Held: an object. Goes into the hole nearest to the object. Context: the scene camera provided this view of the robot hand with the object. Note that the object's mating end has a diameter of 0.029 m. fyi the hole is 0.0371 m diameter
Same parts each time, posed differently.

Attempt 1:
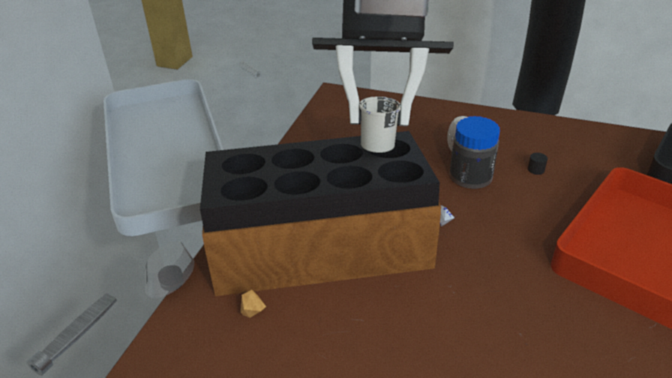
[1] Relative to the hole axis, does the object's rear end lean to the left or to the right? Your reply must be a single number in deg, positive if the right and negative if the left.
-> 4

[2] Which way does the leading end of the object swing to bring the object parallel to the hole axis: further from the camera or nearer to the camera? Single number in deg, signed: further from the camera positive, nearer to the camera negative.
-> -1

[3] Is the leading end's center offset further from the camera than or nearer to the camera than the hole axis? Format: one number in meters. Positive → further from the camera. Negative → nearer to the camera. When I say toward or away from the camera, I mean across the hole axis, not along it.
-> 0.001
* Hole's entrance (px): x=389, y=148
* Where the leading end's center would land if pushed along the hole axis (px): x=377, y=147
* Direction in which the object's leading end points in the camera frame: [-0.02, 0.85, 0.52]

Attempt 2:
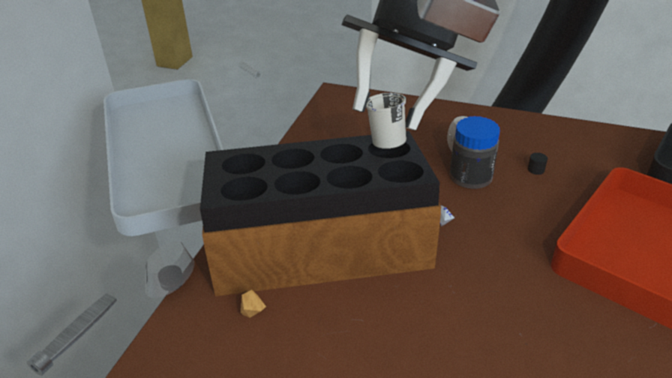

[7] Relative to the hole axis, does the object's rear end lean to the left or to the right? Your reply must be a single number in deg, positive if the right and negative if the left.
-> -6

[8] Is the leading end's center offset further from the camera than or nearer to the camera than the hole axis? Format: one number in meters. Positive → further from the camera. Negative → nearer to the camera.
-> 0.004
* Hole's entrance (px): x=389, y=148
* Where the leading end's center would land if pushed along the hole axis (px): x=389, y=146
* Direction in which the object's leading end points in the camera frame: [0.14, 0.85, 0.50]

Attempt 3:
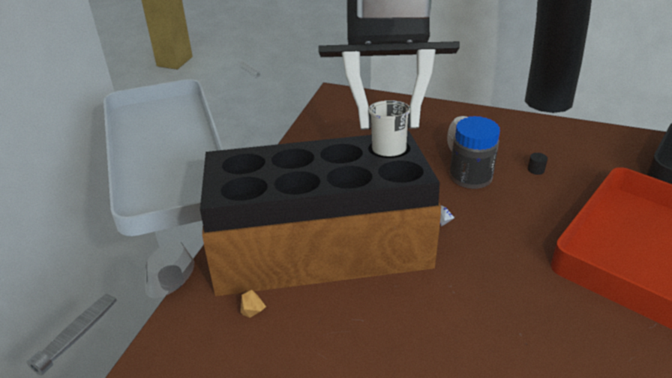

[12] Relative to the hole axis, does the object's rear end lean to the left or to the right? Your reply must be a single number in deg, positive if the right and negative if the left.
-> 0

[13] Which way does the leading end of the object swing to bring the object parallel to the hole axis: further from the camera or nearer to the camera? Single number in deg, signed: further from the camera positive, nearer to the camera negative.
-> 0

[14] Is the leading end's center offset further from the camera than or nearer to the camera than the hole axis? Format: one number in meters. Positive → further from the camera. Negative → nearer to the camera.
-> 0.000
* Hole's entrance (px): x=389, y=148
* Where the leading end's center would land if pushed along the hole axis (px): x=389, y=148
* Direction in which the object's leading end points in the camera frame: [0.04, 0.86, 0.51]

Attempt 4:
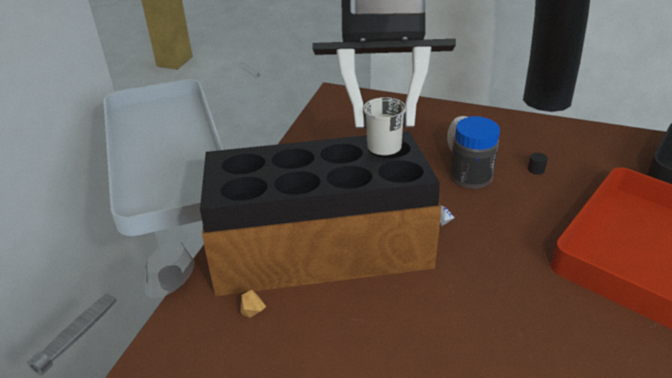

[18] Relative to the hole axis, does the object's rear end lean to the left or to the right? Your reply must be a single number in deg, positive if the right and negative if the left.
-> 0

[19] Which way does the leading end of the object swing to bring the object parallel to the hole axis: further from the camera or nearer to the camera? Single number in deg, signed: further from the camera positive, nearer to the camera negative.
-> -5

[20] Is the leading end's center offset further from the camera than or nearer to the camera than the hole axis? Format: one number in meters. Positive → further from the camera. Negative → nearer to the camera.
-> -0.004
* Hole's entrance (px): x=389, y=148
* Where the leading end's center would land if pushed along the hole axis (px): x=384, y=150
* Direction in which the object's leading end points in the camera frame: [0.04, 0.81, 0.59]
